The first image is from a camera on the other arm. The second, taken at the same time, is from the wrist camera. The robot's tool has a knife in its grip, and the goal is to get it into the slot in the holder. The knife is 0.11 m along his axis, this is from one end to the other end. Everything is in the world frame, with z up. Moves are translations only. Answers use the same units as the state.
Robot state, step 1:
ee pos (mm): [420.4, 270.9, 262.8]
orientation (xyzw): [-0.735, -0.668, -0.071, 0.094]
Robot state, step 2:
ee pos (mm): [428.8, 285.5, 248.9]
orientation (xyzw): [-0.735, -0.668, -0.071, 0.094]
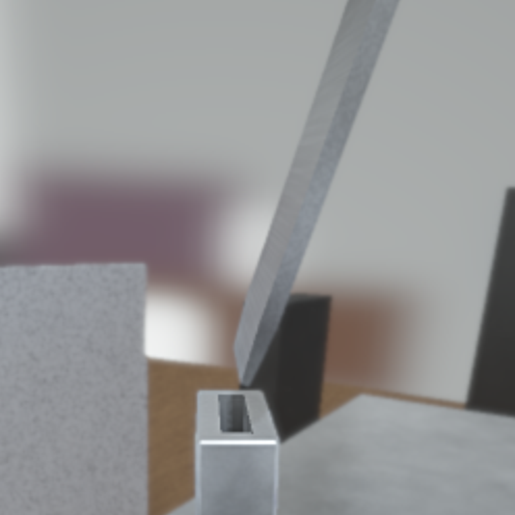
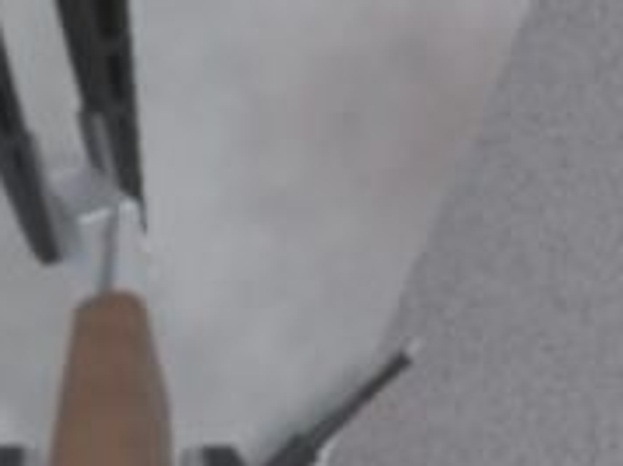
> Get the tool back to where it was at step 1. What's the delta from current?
[-8.4, -14.6, 13.9]
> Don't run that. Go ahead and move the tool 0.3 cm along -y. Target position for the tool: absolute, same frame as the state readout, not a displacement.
[428.8, 282.5, 248.9]
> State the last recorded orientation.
[-0.735, -0.668, -0.071, 0.094]
